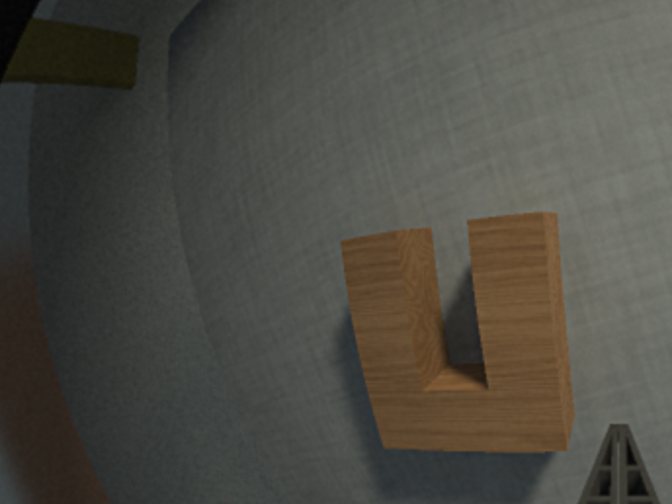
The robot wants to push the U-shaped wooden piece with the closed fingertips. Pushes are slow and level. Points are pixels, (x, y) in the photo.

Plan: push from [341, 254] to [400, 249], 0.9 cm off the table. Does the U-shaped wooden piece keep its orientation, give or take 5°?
No
